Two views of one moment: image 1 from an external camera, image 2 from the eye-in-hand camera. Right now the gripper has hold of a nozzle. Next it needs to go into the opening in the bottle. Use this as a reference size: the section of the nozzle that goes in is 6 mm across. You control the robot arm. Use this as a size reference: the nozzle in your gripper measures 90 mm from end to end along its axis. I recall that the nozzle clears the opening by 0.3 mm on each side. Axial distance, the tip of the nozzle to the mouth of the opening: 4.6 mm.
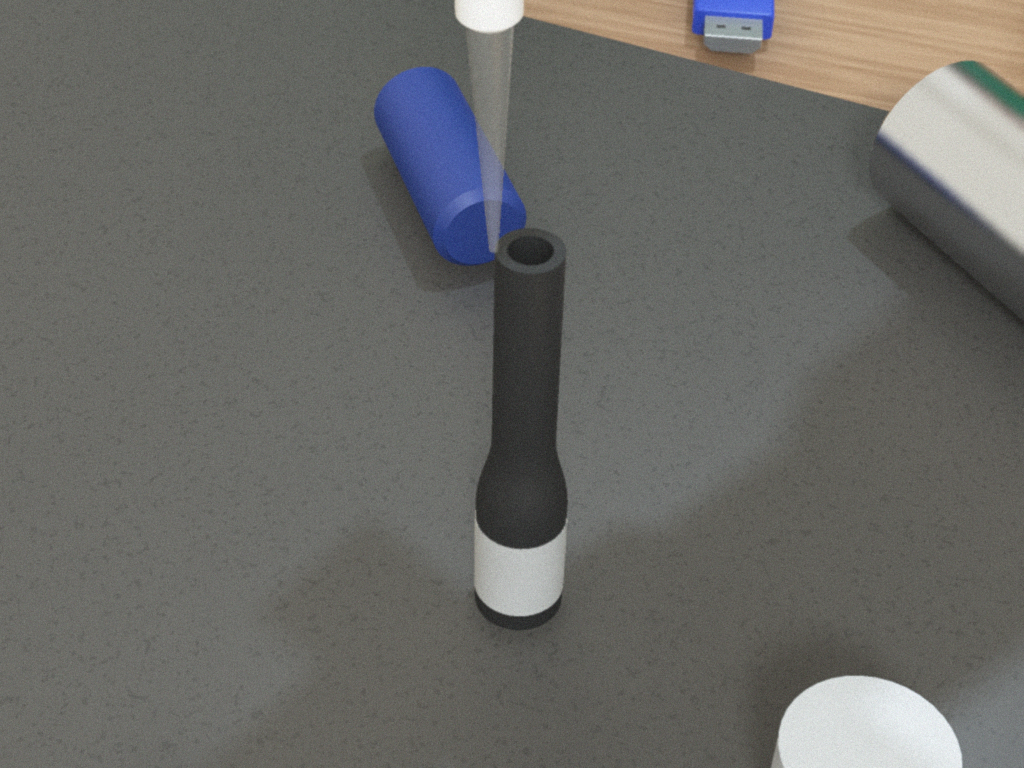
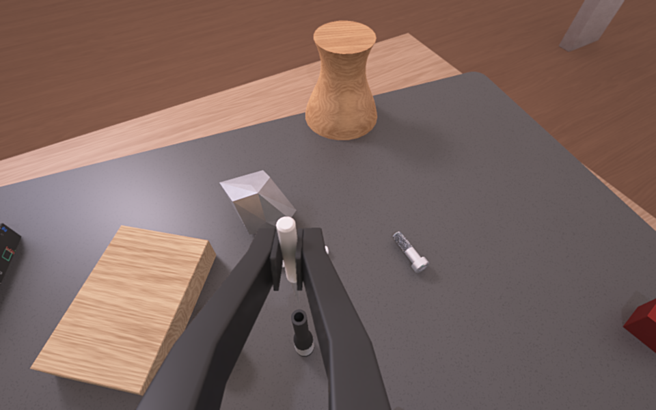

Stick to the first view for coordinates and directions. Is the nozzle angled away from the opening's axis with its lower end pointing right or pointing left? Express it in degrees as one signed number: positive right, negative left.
1.5
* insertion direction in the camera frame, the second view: [-0.01, 0.58, 0.81]
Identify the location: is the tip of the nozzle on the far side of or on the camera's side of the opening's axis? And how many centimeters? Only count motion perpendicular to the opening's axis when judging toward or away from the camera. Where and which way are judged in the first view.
0.57 cm to the camera's side
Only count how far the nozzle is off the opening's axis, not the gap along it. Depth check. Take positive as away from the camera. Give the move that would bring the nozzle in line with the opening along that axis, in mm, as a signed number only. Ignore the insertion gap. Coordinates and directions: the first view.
+5.7
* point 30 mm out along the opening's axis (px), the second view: [295, 300]
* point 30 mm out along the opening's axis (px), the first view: [536, 71]
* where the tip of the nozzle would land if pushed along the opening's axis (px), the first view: [493, 275]
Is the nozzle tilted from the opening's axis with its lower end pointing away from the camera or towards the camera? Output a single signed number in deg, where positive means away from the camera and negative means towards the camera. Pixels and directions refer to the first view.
1.7
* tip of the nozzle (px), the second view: [298, 302]
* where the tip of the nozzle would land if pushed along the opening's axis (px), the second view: [299, 305]
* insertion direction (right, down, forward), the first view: [-0.02, 0.72, 0.69]
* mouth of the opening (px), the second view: [298, 317]
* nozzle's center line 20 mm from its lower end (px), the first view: [491, 133]
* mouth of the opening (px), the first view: [530, 250]
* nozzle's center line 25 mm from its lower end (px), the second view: [295, 286]
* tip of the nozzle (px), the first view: [493, 249]
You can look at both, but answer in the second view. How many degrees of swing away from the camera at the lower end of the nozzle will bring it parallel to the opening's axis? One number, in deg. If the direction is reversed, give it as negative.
2.2
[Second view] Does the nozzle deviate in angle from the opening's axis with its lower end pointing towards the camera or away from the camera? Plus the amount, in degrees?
2.2 degrees towards
